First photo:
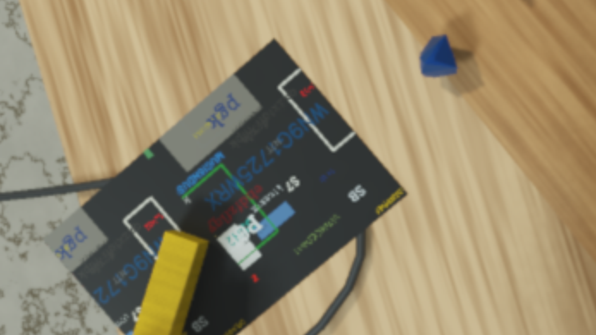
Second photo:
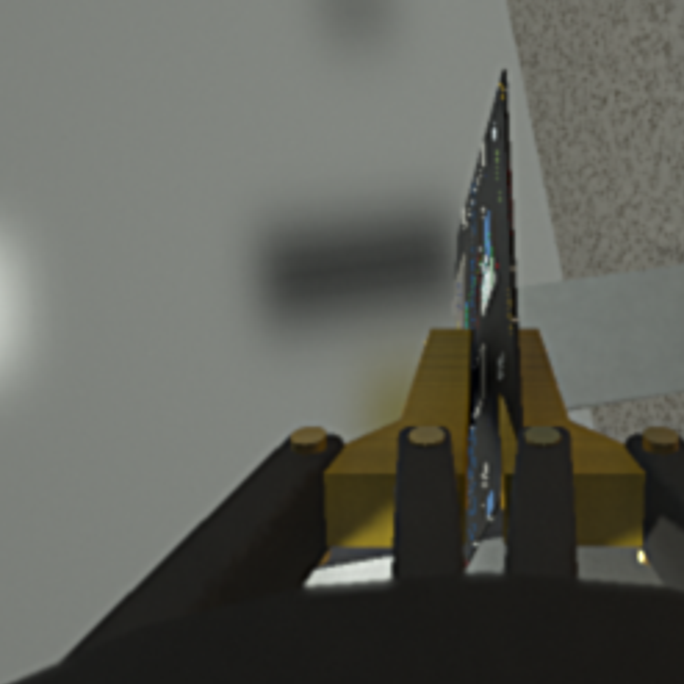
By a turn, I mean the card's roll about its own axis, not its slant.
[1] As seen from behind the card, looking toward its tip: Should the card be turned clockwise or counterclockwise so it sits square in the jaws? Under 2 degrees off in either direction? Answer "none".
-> Counterclockwise
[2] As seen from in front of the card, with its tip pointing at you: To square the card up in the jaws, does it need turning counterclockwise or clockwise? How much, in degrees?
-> 12 degrees clockwise
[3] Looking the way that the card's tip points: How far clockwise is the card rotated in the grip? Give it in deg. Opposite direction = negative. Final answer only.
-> 12
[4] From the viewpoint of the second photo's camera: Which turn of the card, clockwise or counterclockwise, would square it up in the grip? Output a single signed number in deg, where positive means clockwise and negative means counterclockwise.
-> -12
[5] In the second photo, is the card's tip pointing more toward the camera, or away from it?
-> Away
